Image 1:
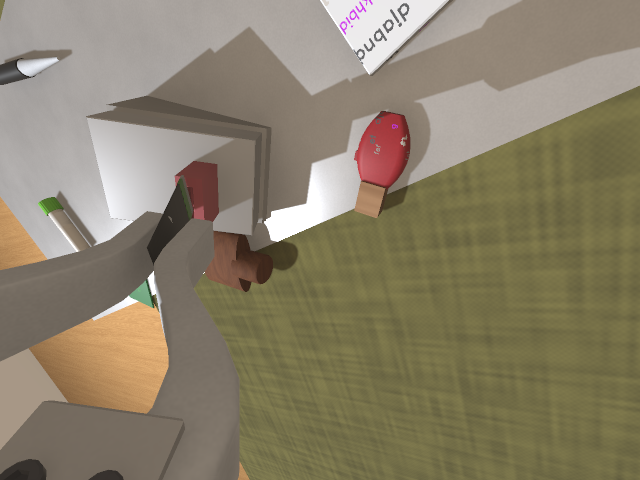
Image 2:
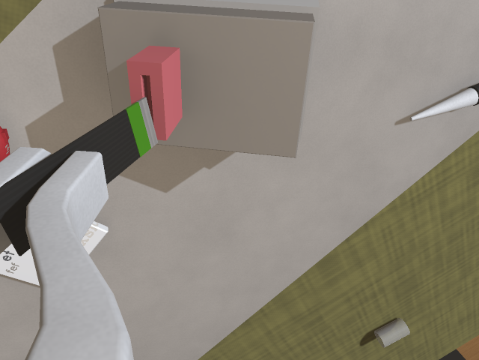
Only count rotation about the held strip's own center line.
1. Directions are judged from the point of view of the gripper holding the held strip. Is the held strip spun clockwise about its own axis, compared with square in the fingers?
No
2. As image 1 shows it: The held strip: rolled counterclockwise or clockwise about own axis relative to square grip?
Counterclockwise
